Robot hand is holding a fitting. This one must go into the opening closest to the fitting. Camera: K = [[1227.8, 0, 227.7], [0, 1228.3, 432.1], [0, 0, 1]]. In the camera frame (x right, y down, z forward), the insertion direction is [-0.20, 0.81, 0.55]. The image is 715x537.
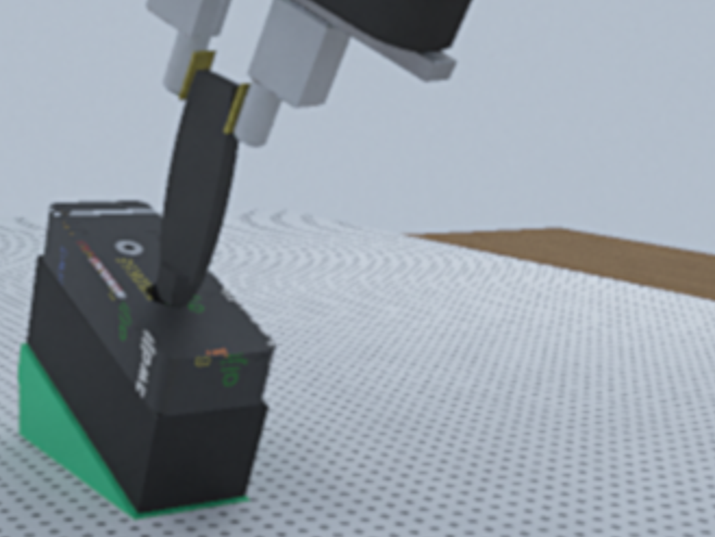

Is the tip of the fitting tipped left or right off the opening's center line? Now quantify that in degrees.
0.0°
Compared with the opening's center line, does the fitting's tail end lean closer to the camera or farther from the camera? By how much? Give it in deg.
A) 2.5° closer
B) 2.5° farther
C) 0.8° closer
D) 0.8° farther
B
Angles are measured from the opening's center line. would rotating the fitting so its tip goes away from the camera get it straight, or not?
yes
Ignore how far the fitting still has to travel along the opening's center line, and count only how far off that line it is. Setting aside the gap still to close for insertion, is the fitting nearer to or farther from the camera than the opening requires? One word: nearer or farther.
nearer
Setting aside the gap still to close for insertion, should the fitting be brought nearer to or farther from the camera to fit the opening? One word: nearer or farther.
farther
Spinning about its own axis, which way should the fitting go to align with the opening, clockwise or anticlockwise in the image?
It should go clockwise.
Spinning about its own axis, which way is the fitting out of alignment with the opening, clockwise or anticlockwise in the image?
It's out anticlockwise.
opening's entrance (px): [168, 294]
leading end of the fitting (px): [175, 300]
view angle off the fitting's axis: 64.4°
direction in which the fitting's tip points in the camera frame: [-0.20, 0.83, 0.52]
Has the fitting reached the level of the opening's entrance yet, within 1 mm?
yes
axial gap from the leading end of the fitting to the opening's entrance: 0.8 mm
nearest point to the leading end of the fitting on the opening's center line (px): [169, 292]
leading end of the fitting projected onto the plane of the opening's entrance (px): [175, 302]
